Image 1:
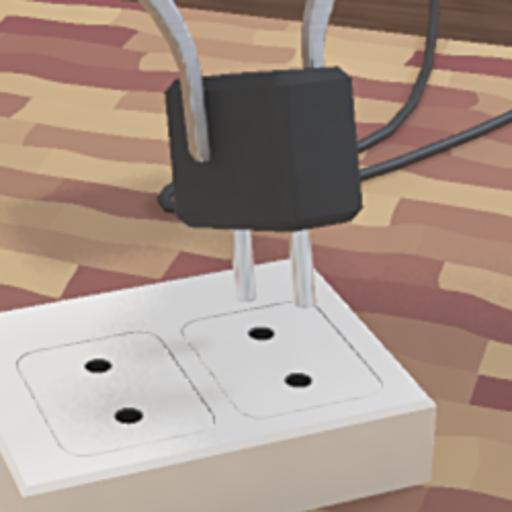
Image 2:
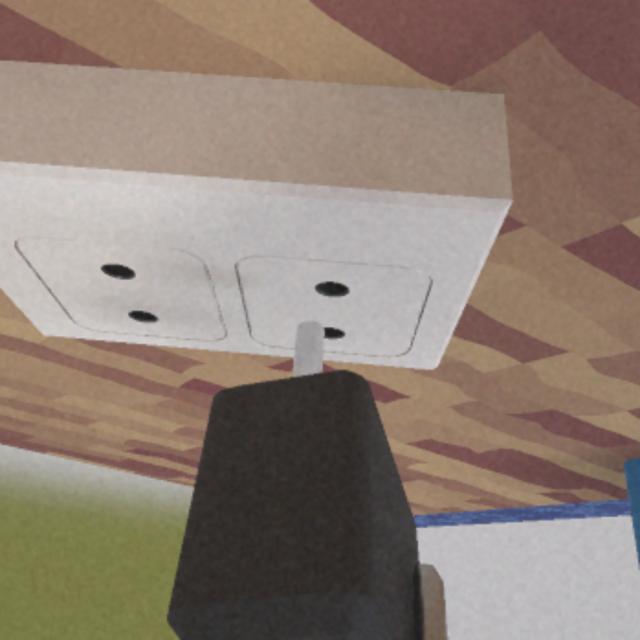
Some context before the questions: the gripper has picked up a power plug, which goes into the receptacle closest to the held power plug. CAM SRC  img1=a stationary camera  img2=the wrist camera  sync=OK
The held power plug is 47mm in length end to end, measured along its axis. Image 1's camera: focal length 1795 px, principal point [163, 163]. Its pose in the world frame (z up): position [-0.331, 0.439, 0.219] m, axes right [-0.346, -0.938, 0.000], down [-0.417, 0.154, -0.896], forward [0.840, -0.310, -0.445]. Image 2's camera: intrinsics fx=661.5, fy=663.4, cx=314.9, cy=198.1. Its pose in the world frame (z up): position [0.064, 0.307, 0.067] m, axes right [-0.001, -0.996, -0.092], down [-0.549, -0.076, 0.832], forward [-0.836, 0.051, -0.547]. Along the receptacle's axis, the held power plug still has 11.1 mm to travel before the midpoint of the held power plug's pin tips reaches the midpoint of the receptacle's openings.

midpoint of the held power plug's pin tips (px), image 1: [275, 303]
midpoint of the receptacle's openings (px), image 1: [279, 356]
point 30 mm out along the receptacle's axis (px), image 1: [283, 228]
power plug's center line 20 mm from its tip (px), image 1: [266, 206]
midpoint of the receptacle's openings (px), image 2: [331, 312]
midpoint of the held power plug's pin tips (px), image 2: [325, 369]
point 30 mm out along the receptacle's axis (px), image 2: [315, 495]
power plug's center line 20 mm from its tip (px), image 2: [321, 479]
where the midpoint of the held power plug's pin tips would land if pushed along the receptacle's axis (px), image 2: [331, 306]
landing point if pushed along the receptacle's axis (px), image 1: [274, 350]

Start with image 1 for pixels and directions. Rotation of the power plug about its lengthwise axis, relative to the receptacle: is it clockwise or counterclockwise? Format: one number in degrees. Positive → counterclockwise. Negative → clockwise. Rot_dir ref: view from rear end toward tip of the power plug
17

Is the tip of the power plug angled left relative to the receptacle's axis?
no

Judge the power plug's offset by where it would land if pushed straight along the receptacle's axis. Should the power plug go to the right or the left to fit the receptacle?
It should go to the right.

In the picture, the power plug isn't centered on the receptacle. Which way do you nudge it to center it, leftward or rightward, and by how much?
Rightward, 1 mm

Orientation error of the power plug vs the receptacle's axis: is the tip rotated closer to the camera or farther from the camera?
closer

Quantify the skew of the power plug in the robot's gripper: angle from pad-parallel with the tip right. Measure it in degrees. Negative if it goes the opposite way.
-2

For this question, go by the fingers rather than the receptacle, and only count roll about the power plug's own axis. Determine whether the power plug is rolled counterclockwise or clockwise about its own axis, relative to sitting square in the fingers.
counterclockwise

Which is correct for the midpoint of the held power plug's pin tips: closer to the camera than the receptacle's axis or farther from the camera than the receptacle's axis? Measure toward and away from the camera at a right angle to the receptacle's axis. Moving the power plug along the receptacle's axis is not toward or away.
farther

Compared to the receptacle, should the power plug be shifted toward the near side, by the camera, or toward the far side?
Toward the near side, 2 mm.

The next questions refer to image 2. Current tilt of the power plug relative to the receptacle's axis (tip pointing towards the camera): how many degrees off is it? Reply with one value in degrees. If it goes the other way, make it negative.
-23

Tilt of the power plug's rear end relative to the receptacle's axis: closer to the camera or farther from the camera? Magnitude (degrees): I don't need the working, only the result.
23 degrees closer
